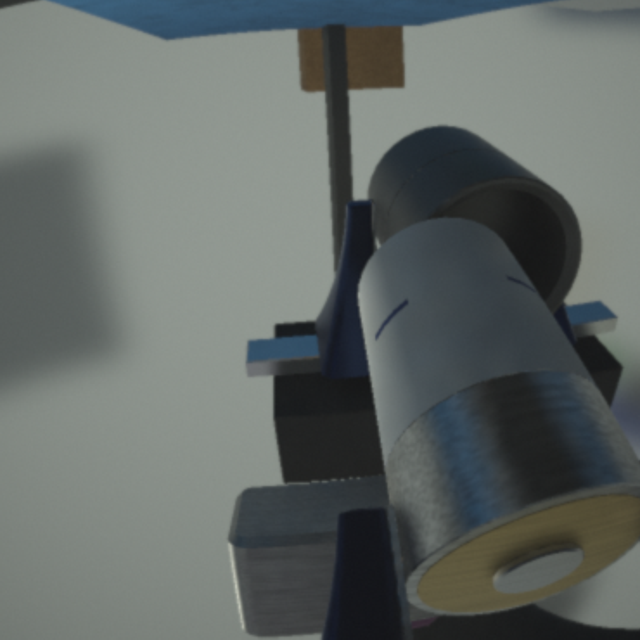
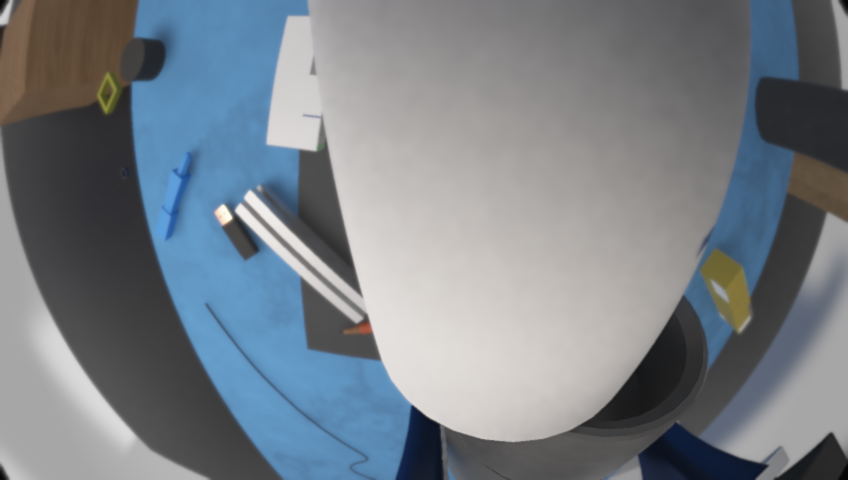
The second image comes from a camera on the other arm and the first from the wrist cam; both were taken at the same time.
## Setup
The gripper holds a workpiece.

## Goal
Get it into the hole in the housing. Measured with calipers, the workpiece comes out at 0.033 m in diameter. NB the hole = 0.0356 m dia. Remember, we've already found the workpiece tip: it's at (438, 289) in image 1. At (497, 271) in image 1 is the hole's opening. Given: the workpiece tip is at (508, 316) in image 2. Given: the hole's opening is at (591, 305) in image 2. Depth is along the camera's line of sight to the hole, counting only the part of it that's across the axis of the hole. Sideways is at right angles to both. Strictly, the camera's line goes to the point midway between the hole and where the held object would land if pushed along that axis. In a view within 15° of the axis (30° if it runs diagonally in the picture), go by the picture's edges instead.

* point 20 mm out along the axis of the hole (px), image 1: (537, 323)
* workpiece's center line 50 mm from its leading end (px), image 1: (514, 495)
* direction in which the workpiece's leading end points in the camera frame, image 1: [-0.03, -0.45, 0.89]
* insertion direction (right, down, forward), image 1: [-0.07, -0.39, 0.92]
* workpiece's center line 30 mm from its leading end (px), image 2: (531, 48)
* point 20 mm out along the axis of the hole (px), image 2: (630, 172)
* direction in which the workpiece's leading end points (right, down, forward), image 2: [0.07, 0.84, 0.55]
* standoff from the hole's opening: 1 mm
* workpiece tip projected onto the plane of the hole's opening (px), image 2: (507, 324)
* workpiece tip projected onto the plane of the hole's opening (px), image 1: (436, 285)
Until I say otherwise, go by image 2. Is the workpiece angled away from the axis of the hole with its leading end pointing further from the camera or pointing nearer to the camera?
further
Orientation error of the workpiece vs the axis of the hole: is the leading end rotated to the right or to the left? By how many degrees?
0°
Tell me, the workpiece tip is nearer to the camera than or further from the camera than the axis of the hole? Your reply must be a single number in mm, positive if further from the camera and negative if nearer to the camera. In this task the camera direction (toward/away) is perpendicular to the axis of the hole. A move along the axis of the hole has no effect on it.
-9
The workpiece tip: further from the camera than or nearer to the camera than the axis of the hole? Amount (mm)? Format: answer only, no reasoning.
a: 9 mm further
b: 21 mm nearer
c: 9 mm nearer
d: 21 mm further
c
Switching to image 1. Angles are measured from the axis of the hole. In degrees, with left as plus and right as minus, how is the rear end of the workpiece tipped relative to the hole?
+4°
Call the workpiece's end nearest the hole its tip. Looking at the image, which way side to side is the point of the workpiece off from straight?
Right
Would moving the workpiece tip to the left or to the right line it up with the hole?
right
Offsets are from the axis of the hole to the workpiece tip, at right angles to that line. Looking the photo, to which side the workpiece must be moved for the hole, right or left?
Right
